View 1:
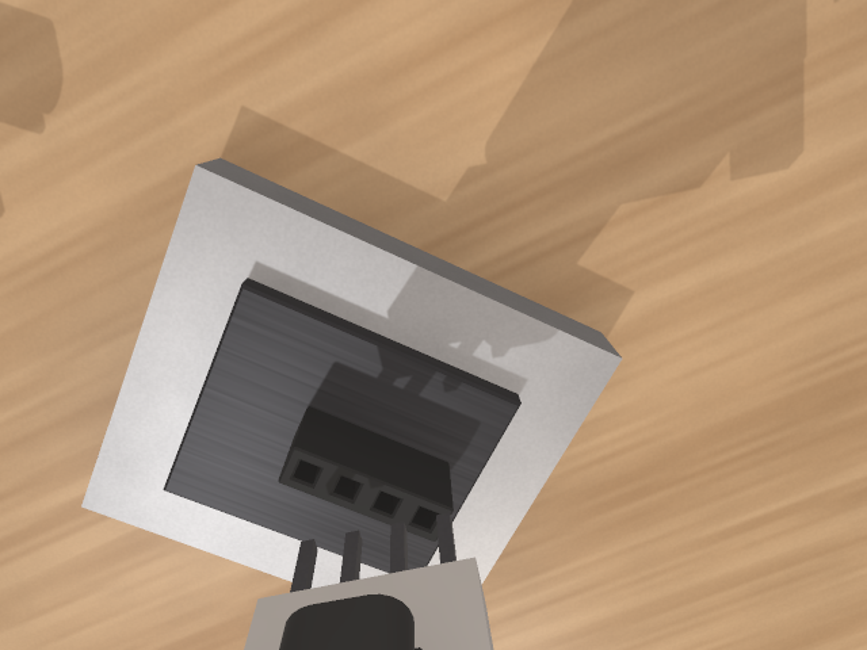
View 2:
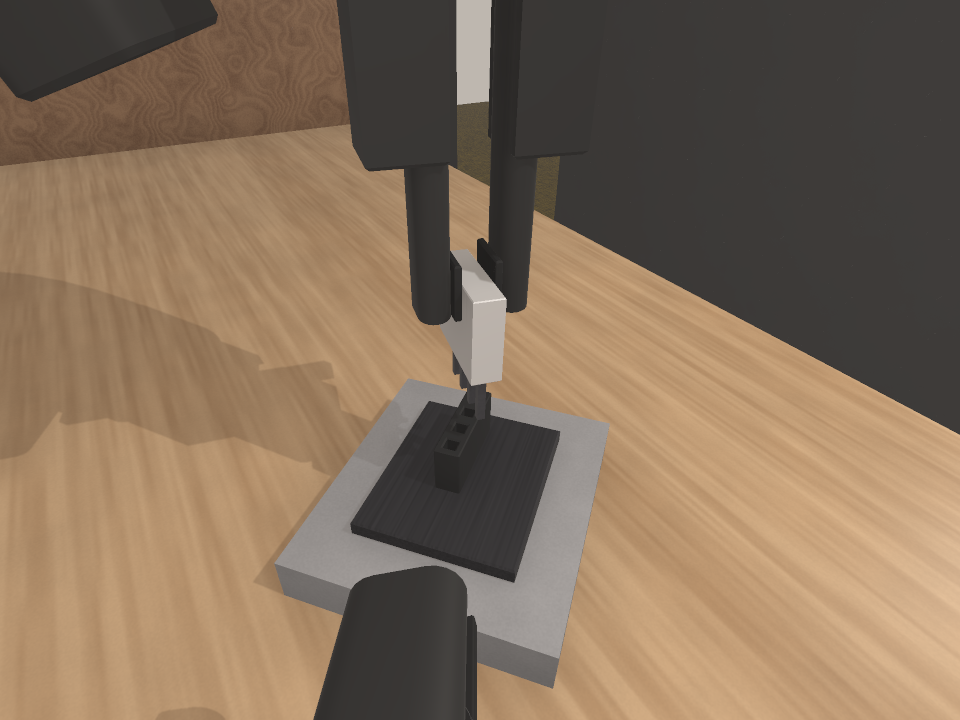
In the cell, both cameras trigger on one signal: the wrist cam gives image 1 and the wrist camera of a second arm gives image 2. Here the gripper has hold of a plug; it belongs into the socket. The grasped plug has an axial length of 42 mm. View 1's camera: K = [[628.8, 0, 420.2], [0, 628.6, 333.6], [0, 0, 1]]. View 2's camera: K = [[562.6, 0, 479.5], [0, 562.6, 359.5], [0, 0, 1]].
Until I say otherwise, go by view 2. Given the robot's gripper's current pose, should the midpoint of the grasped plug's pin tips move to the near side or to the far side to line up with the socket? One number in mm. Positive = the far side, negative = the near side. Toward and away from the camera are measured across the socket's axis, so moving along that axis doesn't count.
-2

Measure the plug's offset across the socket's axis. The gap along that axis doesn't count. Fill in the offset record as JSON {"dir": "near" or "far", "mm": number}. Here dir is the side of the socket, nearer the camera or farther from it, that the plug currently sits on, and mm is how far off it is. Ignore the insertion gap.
{"dir": "far", "mm": 2}

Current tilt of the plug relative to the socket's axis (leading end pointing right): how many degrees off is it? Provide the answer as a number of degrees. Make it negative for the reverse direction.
-1

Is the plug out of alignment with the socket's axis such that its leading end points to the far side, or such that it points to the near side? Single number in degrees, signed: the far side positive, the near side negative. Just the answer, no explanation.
-1

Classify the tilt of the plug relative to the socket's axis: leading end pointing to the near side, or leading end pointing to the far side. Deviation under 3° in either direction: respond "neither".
neither

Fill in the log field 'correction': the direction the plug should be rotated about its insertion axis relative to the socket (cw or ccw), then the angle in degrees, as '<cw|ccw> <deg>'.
cw 37
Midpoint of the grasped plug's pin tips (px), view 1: (376, 532)
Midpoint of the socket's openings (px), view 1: (366, 496)
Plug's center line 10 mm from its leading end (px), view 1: (374, 573)
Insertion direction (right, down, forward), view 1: [-0.01, -0.35, 0.94]
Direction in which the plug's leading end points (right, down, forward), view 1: [-0.03, -0.36, 0.93]
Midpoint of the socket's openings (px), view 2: (464, 419)
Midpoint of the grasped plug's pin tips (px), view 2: (467, 393)
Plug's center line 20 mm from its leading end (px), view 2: (468, 339)
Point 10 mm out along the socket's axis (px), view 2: (464, 395)
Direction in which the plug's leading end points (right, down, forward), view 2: [-0.03, 0.83, 0.56]
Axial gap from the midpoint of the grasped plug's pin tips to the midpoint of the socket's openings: 9 mm
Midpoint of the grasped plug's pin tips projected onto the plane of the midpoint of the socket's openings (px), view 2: (467, 414)
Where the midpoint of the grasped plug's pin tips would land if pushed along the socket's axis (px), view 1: (379, 502)
